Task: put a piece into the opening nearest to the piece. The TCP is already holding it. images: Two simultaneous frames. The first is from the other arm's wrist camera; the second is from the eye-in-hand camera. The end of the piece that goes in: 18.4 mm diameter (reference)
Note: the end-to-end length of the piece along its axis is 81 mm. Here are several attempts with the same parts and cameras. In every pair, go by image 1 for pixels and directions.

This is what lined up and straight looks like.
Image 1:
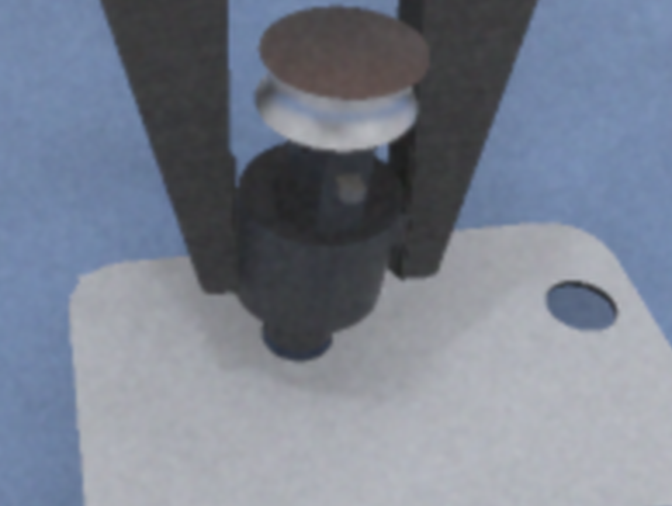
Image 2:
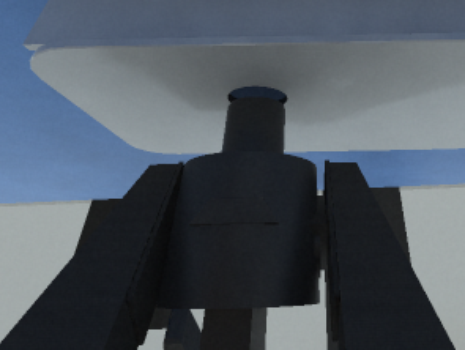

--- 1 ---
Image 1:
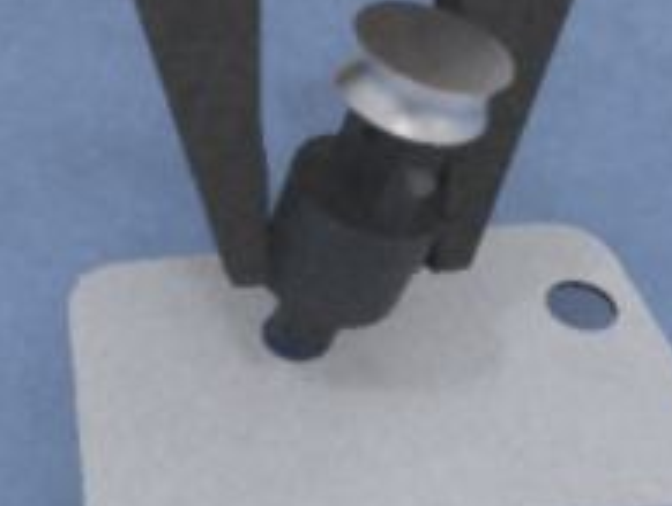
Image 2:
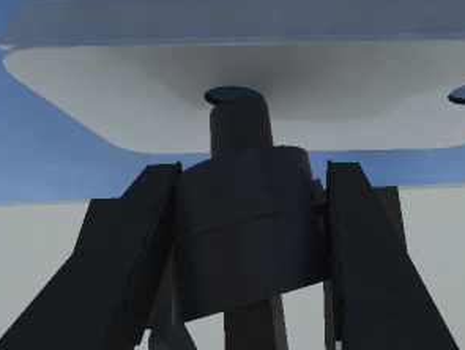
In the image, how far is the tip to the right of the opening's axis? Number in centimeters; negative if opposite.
0.18
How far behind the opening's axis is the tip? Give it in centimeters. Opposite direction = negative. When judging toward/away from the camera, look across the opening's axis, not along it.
0.16
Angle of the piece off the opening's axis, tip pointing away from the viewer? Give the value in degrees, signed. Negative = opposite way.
-4
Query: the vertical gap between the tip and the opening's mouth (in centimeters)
0.38 cm

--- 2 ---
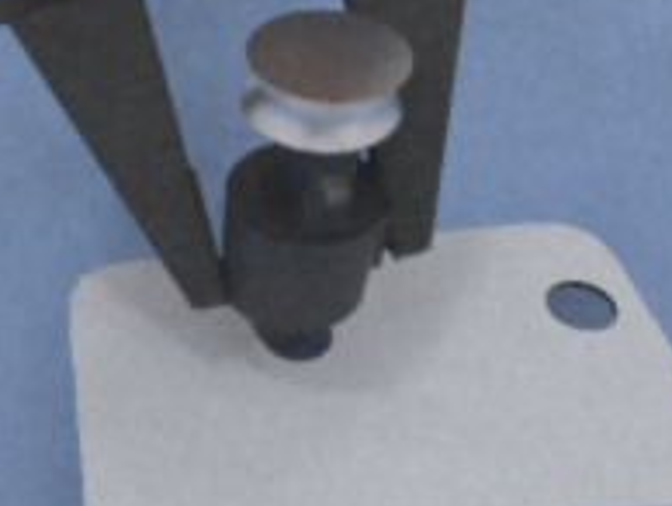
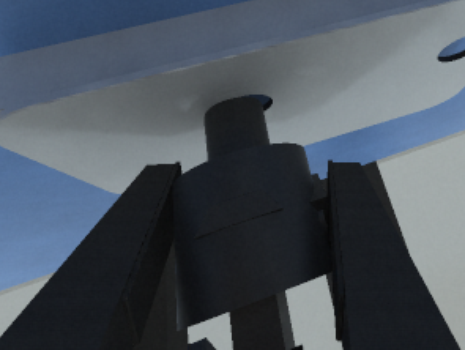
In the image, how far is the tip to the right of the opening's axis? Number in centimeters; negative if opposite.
-0.38
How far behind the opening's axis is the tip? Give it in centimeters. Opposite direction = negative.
0.21
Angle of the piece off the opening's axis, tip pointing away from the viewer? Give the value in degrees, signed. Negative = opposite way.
0
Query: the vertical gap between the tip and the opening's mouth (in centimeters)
0.07 cm

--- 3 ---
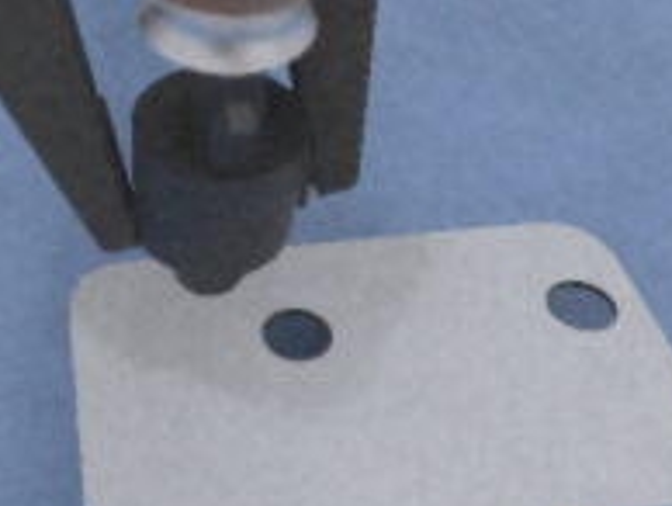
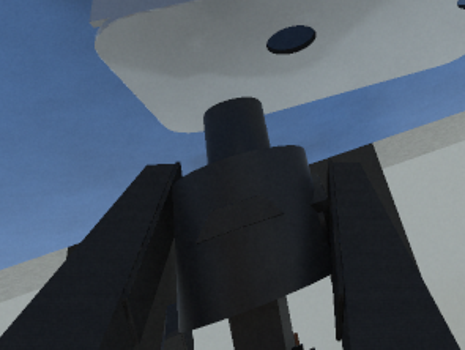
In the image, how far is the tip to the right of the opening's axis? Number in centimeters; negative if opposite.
-2.48
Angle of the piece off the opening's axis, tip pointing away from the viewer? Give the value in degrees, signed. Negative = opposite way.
4
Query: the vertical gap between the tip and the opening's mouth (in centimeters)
2.22 cm
